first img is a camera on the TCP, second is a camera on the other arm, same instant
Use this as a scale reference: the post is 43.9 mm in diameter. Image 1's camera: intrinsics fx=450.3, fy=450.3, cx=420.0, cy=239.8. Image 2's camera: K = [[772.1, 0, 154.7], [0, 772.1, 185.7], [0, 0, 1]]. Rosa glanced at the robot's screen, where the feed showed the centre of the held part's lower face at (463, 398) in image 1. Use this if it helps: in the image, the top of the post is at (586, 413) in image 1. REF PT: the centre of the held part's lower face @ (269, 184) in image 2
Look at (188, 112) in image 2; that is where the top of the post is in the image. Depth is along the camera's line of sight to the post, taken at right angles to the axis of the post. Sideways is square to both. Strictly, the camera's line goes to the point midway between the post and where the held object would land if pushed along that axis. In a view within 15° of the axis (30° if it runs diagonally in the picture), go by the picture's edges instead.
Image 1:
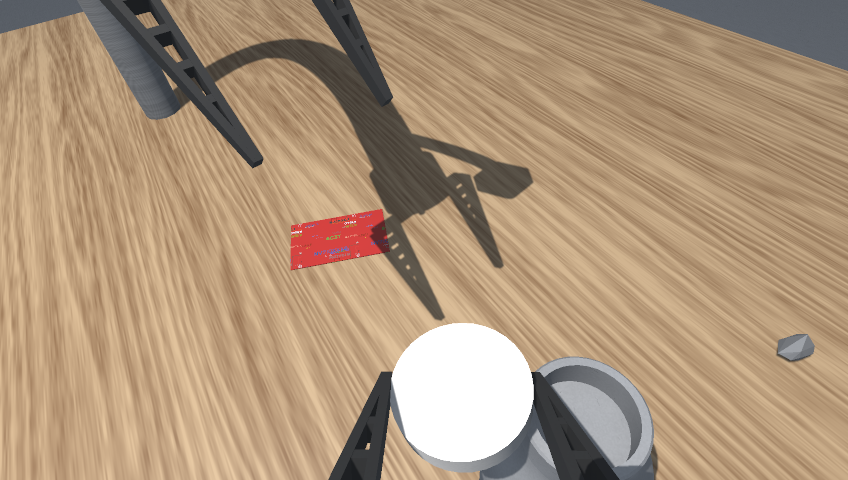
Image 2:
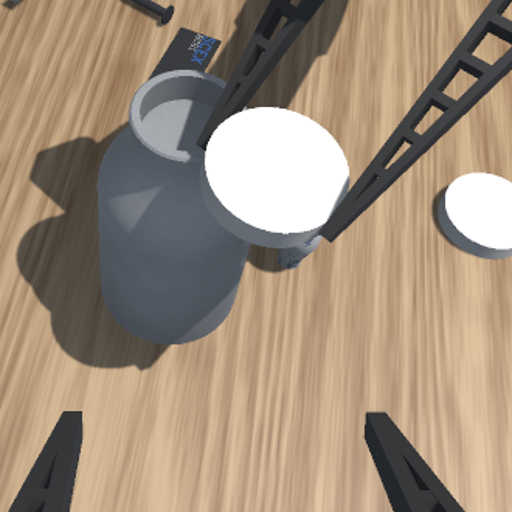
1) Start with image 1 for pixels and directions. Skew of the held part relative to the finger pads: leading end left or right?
right

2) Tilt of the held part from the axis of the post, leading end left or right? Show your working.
Leading end at (463, 398)
10 mm back along its center line: (460, 386)
If it were straight, that would be at (463, 386)
The difference has a component of 2.8 px left
At about 2.98 px/mm, that's 2.8 / 2.98 = 0.9 mm
Its upper end leans asin(0.9 / 10) = 5° that way, so its leading end points right
=> right

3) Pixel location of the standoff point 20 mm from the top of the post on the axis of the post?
(598, 389)

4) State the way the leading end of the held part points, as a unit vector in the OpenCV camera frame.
[0.17, 0.66, 0.73]

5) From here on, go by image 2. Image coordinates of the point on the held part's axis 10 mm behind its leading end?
(276, 169)

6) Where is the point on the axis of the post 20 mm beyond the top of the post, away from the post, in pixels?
(193, 75)

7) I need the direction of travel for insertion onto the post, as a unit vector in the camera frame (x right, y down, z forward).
[-0.04, 0.56, 0.83]

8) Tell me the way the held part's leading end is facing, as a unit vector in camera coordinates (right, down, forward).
[-0.11, 0.50, 0.86]

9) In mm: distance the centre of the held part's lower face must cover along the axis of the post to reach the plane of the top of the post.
2.5 mm

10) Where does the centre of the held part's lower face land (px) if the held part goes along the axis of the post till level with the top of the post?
(268, 188)

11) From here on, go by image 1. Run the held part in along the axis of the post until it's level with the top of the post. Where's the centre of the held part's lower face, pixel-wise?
(463, 401)

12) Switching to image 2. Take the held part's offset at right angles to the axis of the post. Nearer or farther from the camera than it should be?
nearer

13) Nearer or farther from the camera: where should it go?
farther

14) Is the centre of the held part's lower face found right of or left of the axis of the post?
right

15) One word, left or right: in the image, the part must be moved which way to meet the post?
left
